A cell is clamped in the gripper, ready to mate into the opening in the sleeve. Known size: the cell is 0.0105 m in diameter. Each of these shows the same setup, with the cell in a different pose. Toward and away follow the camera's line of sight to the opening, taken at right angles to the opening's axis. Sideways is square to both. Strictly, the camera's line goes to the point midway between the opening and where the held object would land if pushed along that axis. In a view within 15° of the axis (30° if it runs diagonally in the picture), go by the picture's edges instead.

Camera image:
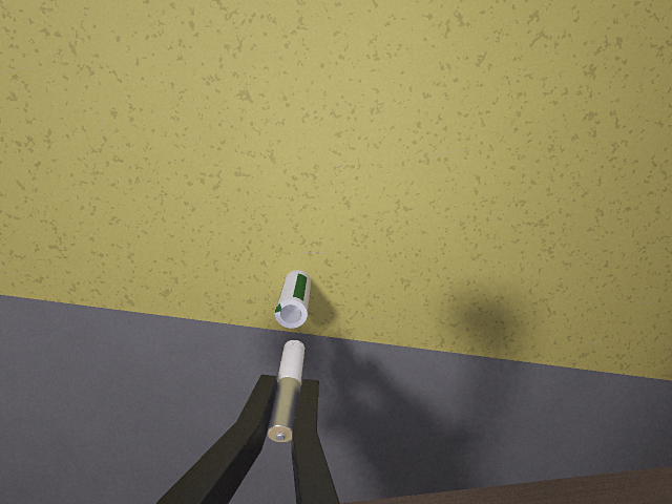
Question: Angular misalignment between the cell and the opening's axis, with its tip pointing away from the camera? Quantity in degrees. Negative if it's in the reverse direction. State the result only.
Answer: -9

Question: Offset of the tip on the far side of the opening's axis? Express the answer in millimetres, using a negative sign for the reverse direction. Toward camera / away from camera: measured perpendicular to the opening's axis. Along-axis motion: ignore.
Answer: +10
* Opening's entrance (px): (291, 314)
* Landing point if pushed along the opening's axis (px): (297, 331)

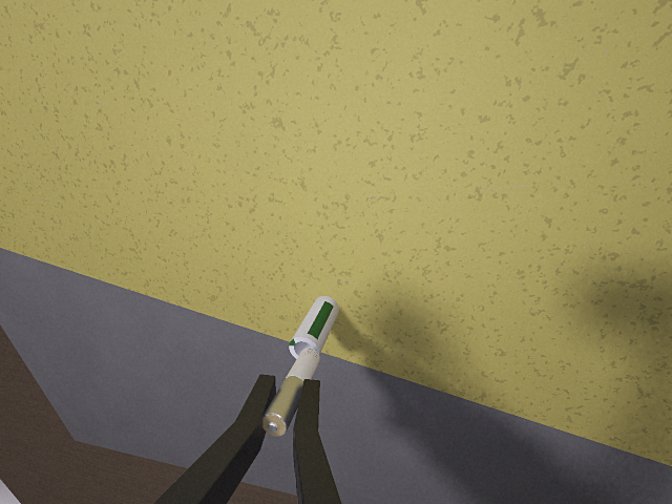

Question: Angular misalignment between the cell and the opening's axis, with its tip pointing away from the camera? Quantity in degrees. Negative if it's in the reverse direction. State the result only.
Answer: +9

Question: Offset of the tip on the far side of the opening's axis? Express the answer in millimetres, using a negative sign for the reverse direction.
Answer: -5
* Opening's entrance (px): (304, 350)
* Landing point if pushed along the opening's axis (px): (314, 348)

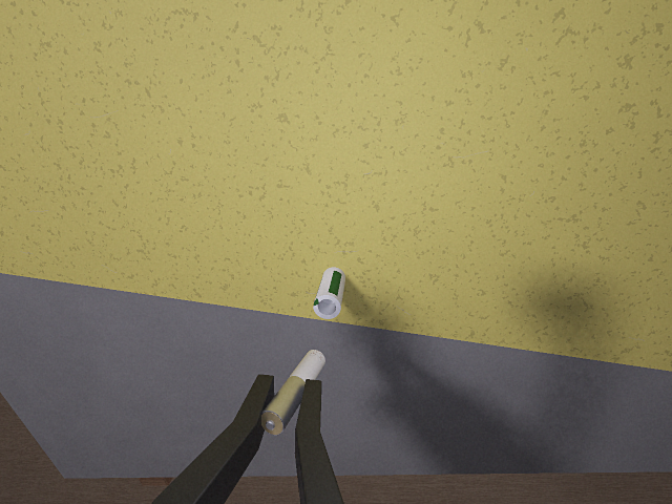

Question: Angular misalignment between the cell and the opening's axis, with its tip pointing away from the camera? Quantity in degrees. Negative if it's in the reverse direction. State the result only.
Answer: +5

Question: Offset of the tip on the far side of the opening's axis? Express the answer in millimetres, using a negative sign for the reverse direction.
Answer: +6
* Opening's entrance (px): (326, 307)
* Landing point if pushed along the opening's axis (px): (326, 314)

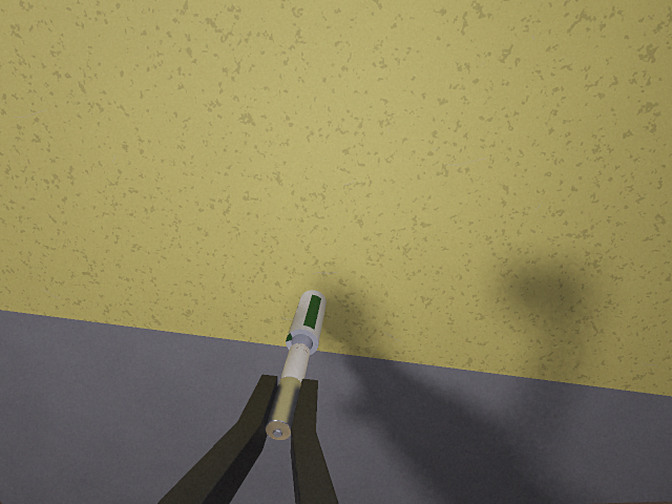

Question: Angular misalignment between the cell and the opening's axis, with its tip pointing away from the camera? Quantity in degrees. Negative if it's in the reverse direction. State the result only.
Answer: 0

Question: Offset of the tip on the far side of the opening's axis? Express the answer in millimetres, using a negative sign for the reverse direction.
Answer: 0
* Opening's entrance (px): (302, 343)
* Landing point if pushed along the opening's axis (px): (302, 343)

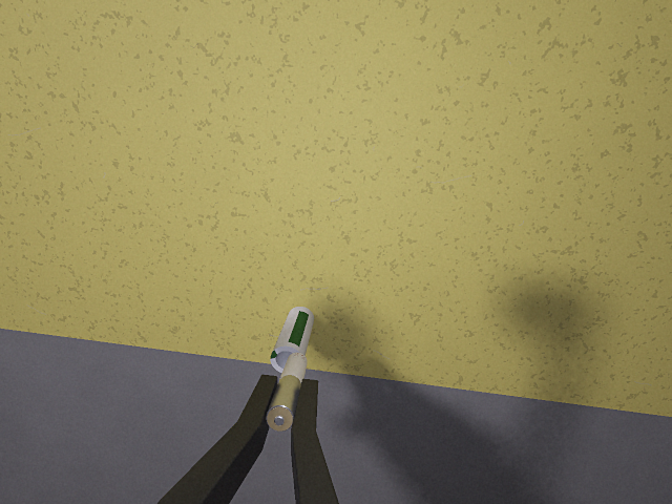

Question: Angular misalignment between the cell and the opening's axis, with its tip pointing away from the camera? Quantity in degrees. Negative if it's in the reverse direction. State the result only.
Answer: +12

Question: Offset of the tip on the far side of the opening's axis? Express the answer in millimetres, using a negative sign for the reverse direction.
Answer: -2
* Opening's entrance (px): (286, 360)
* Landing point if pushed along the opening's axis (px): (297, 360)

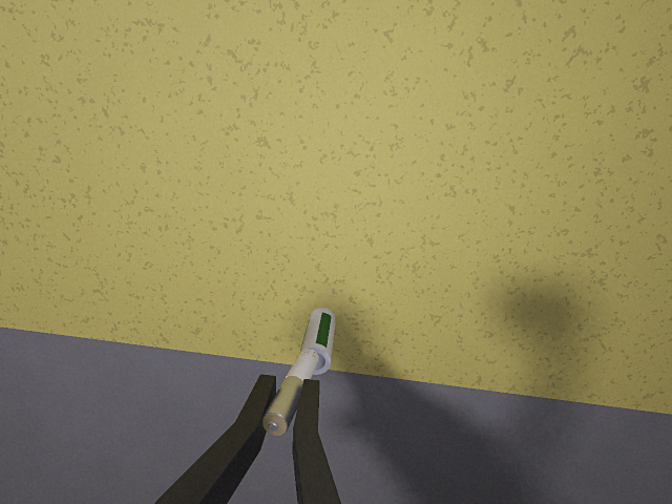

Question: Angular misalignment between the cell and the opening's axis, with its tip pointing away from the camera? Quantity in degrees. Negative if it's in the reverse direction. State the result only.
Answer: +2

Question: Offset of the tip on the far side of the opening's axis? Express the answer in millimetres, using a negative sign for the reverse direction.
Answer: -5
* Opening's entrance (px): (314, 361)
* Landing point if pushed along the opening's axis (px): (310, 352)
